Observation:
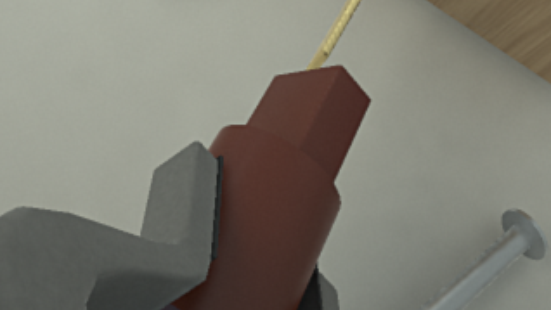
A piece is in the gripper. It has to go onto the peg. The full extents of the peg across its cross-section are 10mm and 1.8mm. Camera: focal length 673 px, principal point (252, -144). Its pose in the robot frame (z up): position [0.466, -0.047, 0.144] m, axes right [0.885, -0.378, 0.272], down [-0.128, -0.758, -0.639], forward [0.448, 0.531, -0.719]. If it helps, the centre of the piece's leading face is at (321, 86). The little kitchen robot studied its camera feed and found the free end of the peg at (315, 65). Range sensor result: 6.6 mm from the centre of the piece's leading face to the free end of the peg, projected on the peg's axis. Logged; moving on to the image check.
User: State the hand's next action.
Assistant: Turn the piece 26.5 degrees counterclockwise, as seen from its tail end. Shift the piece 3 mm left and 6 mm away from the camera. Then push it straight on.
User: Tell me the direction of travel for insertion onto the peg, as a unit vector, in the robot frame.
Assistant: [0.82, 0.58, 0.00]
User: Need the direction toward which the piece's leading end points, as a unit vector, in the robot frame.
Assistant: [0.80, 0.60, -0.01]
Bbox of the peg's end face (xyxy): [305, 53, 326, 77]
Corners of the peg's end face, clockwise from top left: (322, 53), (326, 56), (309, 77), (305, 74)
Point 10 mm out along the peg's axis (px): (289, 110)
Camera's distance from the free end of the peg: 12.7 cm
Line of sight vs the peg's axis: 58.5 degrees
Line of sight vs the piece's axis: 59.3 degrees
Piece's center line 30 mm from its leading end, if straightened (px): (225, 258)
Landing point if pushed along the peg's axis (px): (338, 56)
